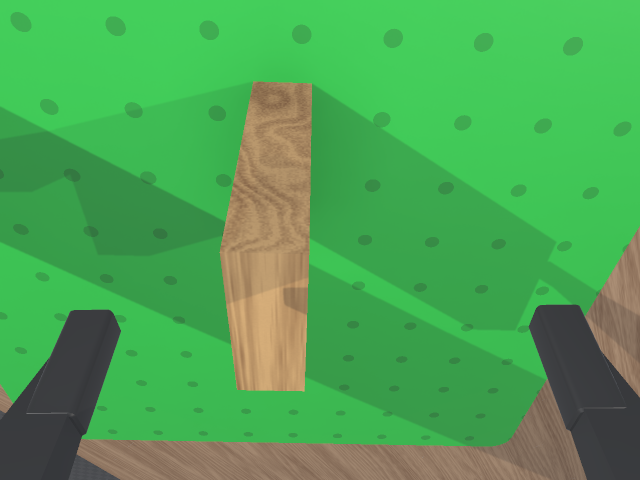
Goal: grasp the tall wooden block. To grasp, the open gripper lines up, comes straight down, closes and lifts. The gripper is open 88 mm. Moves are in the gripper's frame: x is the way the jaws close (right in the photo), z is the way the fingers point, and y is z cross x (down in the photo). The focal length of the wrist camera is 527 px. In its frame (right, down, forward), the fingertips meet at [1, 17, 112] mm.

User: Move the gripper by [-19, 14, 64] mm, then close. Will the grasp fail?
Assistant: No

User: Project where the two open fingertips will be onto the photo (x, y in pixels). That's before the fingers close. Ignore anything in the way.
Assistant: [127, 191] and [401, 188]

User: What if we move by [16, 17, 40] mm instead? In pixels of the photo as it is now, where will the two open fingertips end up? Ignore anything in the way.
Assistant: [226, 247] and [528, 243]

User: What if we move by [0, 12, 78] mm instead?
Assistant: [192, 160] and [452, 157]

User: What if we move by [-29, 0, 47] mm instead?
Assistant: [62, 187] and [377, 183]

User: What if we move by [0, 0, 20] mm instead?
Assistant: [141, 257] and [506, 253]

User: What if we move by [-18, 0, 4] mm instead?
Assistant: [42, 306] and [444, 302]
